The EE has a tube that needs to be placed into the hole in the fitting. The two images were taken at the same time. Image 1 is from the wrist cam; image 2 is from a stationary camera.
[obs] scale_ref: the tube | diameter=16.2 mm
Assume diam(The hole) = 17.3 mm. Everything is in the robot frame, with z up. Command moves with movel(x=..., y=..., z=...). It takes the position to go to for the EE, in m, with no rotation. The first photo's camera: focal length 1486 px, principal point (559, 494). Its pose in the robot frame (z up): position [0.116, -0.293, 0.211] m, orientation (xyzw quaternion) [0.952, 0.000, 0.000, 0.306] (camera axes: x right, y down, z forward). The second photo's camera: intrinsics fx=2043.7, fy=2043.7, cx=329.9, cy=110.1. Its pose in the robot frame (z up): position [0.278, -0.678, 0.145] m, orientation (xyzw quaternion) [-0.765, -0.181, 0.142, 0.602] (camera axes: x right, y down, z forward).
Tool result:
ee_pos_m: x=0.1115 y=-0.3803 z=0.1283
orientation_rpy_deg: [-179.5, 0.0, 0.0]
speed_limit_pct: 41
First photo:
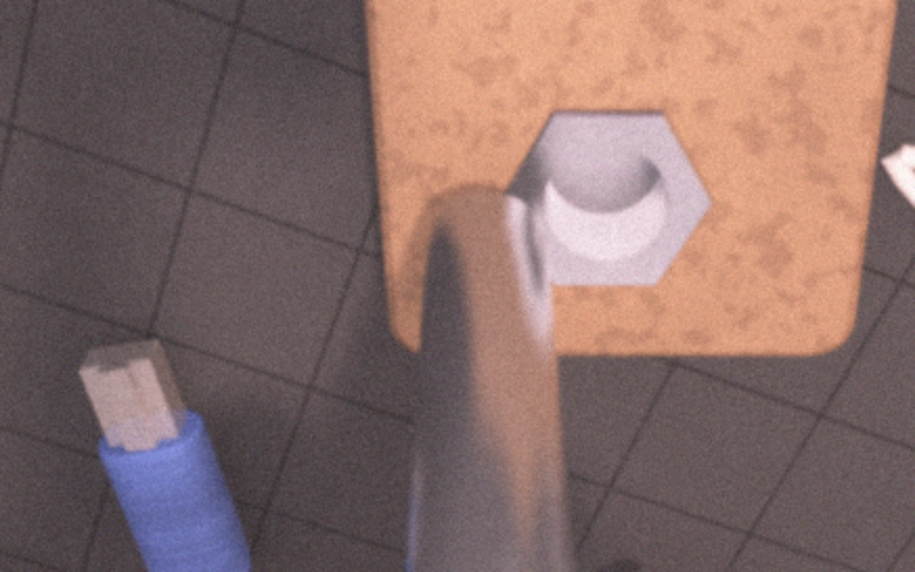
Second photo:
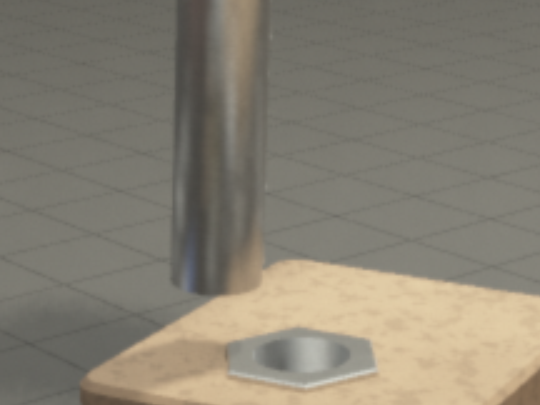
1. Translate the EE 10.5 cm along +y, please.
movel(x=0.1115, y=-0.2753, z=0.1283)
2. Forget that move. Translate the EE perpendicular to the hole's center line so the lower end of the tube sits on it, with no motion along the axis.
movel(x=0.1277, y=-0.3792, z=0.1283)
